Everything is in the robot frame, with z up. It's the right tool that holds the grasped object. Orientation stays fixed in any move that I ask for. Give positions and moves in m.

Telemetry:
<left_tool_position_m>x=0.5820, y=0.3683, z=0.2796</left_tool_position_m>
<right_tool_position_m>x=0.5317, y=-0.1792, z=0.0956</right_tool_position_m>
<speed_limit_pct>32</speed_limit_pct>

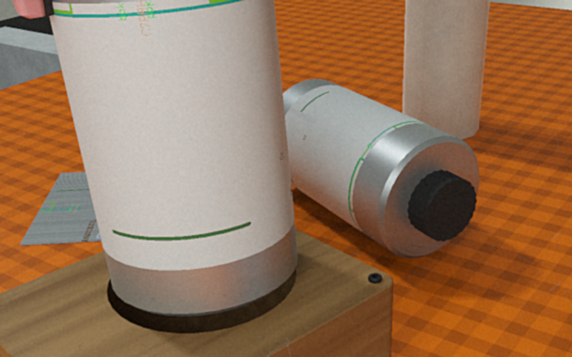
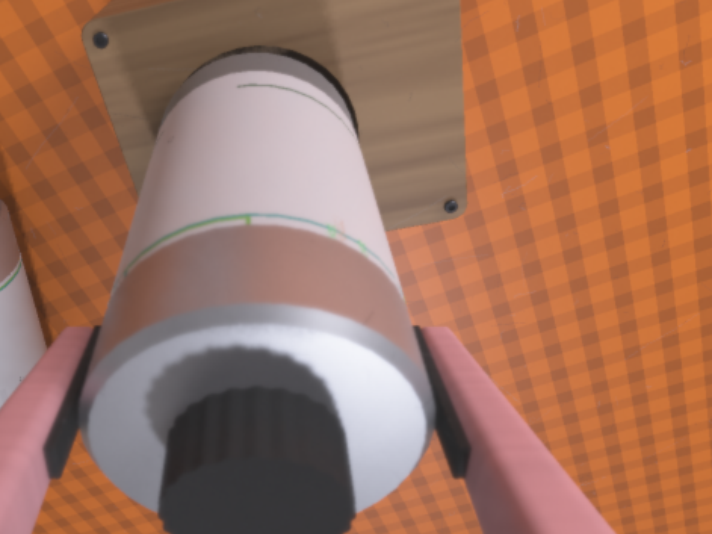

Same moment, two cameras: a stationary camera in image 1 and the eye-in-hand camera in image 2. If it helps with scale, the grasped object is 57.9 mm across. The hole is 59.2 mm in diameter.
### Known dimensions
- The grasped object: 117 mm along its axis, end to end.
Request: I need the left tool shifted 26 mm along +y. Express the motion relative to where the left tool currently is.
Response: x=0.0000, y=0.0260, z=0.0000
